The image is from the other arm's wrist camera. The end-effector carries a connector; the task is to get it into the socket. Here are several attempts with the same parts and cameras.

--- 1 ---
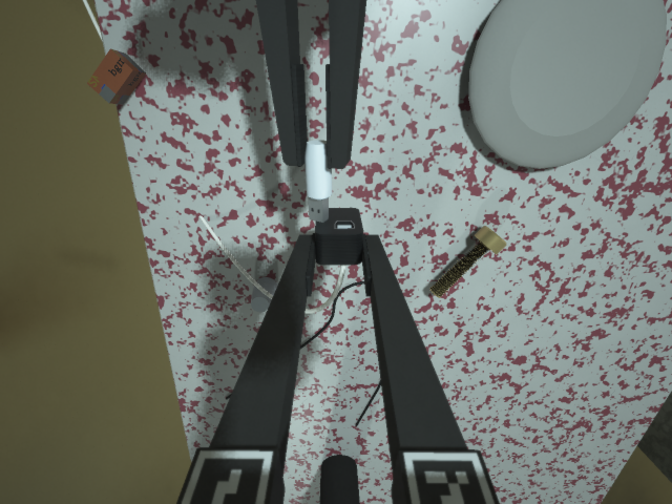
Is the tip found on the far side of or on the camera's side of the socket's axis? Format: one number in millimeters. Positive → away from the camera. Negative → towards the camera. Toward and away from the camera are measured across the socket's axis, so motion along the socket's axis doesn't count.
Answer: 6
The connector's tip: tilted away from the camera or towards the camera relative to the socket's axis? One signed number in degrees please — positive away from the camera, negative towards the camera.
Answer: 0
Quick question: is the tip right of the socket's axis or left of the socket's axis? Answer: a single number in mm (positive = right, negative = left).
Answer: -12
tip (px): x=320, y=218
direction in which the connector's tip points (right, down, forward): [0.00, 0.86, 0.51]
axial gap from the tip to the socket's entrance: 0 mm

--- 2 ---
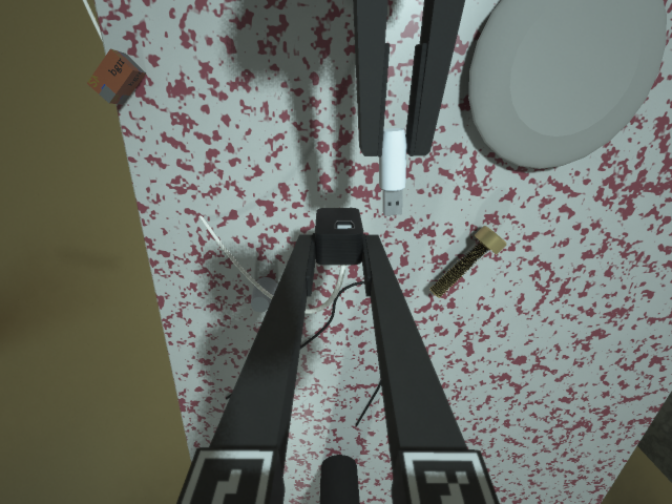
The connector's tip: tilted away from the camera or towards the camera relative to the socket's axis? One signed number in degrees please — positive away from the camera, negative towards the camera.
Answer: -2
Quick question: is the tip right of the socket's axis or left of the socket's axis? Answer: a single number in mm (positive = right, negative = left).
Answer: 22
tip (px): x=391, y=212
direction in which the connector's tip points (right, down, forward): [0.07, 0.87, 0.48]
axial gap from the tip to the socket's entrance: 6 mm

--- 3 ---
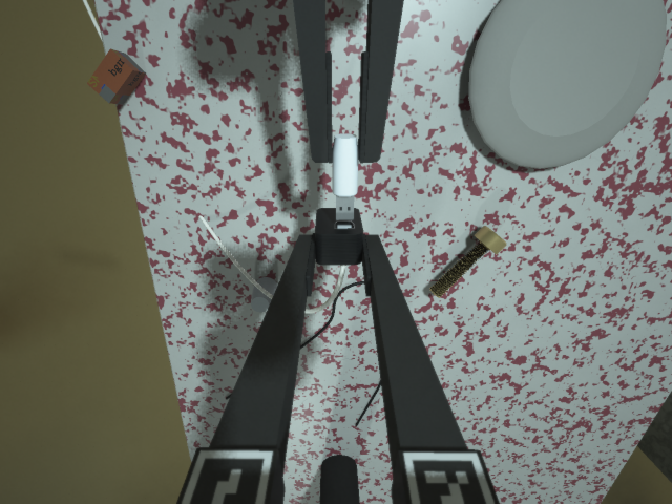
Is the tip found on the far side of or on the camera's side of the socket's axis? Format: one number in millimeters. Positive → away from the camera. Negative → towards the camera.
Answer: 0
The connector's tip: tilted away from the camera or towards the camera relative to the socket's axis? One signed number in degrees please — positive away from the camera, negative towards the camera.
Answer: 0
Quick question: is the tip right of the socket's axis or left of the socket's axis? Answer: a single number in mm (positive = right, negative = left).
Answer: 0
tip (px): x=344, y=217
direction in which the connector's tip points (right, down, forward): [0.00, 0.86, 0.51]
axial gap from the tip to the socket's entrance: 4 mm

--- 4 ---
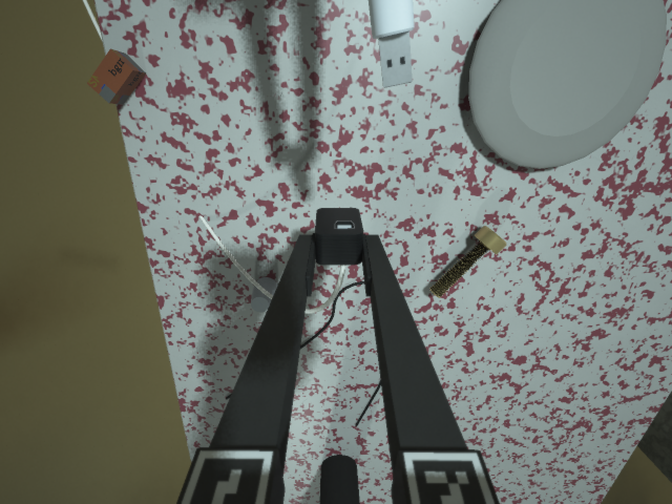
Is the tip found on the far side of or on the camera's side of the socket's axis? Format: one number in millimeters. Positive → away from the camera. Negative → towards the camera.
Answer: -29
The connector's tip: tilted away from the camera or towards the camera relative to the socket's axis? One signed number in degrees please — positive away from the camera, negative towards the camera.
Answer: 2
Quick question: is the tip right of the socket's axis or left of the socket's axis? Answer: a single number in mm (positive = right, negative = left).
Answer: 17
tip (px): x=396, y=84
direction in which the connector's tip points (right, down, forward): [0.19, 0.83, 0.53]
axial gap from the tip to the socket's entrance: 60 mm

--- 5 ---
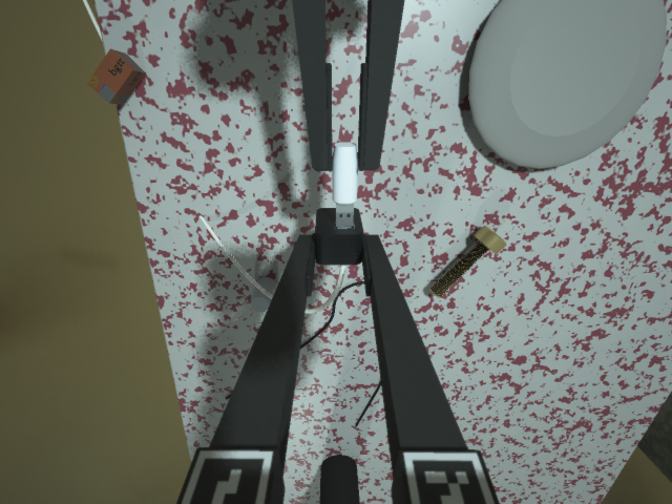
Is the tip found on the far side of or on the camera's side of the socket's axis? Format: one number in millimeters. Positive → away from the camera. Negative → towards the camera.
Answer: 0
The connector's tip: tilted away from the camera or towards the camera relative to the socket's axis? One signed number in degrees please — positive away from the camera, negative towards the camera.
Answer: 0
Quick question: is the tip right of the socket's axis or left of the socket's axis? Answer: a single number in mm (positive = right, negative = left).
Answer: 0
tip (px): x=344, y=223
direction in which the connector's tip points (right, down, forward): [0.00, 0.86, 0.51]
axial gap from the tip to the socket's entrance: 0 mm

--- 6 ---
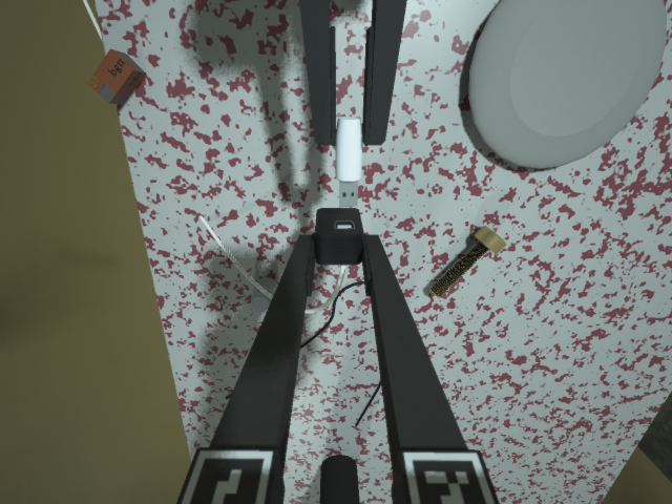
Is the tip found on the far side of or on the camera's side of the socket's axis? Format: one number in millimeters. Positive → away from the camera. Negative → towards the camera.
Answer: -1
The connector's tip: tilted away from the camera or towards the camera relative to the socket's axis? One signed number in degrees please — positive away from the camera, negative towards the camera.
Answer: 0
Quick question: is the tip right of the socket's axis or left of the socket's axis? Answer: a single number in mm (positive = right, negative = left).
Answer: 1
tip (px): x=347, y=203
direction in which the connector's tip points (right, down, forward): [0.00, 0.86, 0.51]
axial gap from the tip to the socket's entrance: 11 mm

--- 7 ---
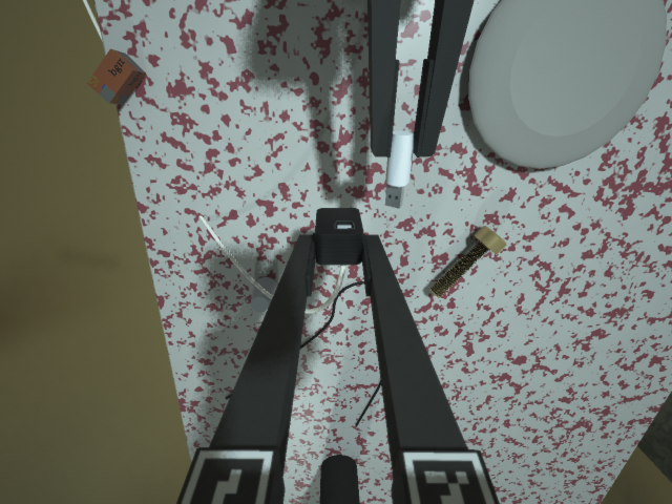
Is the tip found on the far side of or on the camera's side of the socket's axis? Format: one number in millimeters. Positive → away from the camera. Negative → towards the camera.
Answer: 23
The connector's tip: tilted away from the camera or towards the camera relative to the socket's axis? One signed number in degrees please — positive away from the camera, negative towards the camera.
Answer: 3
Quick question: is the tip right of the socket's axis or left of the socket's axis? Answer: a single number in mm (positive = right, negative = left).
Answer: 24
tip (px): x=394, y=204
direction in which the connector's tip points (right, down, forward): [0.00, 0.83, 0.56]
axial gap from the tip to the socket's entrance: 2 mm

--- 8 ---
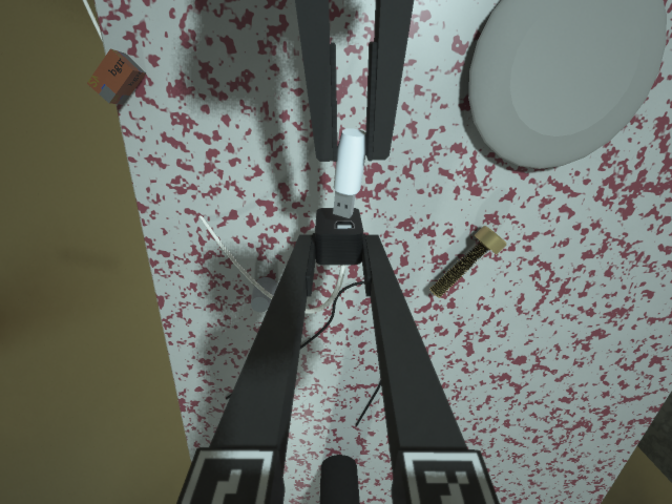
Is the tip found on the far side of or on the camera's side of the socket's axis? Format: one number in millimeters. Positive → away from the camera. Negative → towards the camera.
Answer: -2
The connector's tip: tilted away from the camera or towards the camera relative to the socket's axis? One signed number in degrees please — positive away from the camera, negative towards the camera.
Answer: 7
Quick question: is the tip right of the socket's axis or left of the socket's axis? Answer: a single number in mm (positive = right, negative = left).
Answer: 0
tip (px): x=343, y=213
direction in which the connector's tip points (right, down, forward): [-0.09, 0.78, 0.62]
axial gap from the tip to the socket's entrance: 7 mm
